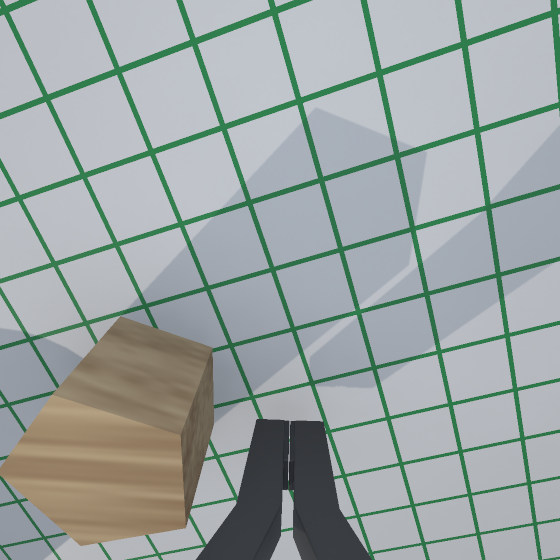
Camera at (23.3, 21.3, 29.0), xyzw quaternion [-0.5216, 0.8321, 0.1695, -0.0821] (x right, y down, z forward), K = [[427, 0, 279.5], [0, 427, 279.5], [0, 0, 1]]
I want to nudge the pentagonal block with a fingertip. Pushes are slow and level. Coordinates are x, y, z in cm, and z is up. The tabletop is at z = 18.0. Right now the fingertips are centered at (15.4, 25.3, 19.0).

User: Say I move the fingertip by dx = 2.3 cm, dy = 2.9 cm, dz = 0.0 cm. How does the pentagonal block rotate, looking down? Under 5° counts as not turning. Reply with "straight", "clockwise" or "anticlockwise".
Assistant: straight

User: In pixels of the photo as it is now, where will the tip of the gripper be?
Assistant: (163, 409)

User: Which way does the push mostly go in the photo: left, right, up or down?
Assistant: left

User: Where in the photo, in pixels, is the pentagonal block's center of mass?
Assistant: (129, 424)

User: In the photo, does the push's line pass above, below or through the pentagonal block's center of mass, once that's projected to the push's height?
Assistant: Through it

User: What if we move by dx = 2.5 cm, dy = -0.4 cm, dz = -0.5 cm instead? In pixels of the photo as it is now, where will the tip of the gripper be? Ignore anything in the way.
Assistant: (262, 354)

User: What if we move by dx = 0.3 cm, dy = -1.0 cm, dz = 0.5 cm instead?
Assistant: (317, 428)
